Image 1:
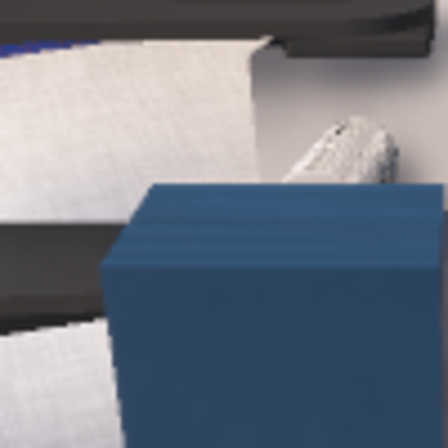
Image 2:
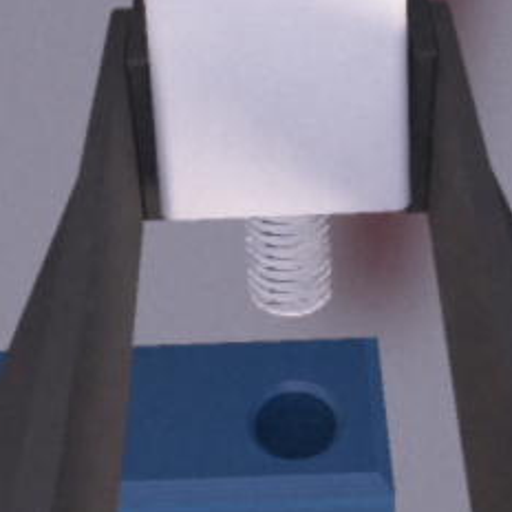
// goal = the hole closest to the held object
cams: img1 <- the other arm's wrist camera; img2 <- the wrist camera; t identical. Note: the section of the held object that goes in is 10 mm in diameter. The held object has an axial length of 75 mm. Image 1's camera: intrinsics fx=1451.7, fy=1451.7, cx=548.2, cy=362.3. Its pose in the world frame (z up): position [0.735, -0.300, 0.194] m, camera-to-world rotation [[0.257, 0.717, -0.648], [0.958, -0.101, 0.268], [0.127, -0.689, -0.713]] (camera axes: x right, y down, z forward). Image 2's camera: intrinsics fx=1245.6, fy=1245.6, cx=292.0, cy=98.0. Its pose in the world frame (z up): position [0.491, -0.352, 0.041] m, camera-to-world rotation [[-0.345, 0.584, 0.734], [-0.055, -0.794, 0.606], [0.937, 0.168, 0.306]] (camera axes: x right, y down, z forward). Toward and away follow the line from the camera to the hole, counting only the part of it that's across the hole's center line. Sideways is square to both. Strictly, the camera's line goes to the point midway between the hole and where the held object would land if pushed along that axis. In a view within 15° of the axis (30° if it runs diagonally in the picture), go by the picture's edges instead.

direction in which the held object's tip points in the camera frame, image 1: [-0.13, 0.42, -0.90]
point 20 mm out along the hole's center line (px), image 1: (310, 222)
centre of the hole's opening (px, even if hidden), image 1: (285, 298)
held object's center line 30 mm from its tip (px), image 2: (280, 68)
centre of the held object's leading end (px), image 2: (290, 291)
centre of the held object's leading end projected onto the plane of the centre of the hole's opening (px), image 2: (294, 418)
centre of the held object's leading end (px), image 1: (316, 211)
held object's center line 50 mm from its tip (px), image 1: (412, 92)
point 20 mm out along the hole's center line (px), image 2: (292, 315)
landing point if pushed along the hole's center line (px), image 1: (288, 300)
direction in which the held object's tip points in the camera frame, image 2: [0.04, 0.87, 0.48]

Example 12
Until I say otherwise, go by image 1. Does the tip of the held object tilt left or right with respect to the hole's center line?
left

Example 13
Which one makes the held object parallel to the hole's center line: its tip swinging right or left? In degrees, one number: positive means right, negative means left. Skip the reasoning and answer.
9
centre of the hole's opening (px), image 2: (295, 419)
